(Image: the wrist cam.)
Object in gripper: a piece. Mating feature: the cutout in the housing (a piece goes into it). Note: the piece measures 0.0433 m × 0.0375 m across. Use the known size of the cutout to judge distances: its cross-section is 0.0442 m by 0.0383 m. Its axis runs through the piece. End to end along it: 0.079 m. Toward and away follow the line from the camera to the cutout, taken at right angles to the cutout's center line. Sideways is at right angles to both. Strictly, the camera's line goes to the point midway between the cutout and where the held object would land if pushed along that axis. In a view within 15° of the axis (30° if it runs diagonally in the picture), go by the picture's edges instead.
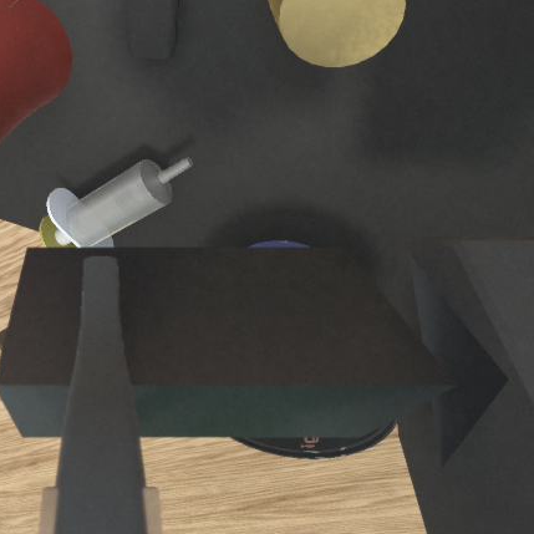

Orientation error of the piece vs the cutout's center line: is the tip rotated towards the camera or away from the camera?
away
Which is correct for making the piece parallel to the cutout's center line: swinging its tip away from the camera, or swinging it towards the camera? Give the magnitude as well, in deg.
13 deg towards
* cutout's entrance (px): (446, 361)
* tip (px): (380, 351)
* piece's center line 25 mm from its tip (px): (264, 351)
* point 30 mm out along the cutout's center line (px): (289, 355)
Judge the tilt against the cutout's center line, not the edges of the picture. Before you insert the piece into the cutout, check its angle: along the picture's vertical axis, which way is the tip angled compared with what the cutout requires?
Up
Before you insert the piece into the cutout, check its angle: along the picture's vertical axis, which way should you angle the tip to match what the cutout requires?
Down
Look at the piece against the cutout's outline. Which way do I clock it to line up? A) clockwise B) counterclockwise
B
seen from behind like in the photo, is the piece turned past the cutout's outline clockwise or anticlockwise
clockwise
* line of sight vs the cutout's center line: 72 deg
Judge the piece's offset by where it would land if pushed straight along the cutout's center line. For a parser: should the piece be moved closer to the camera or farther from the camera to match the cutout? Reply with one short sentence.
It should be moved closer to the camera.
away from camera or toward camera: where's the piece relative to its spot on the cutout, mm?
away from camera, 6.1 mm
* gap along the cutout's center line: 10.6 mm
